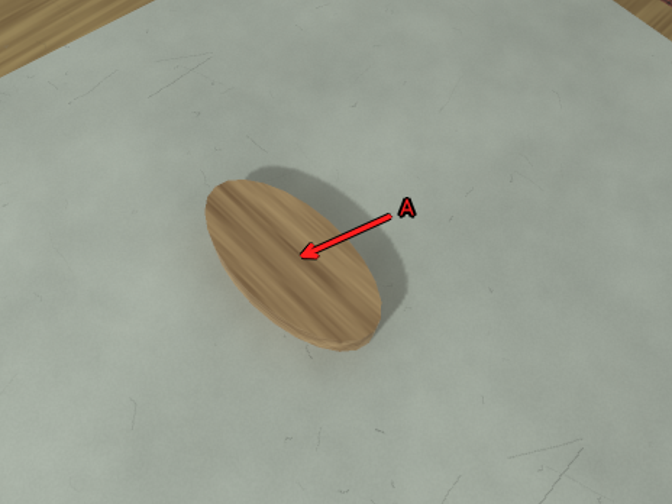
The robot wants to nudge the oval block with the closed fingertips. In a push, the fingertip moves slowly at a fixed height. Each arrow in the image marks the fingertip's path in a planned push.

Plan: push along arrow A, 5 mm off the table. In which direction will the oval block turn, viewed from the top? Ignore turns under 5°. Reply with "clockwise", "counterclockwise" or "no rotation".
no rotation
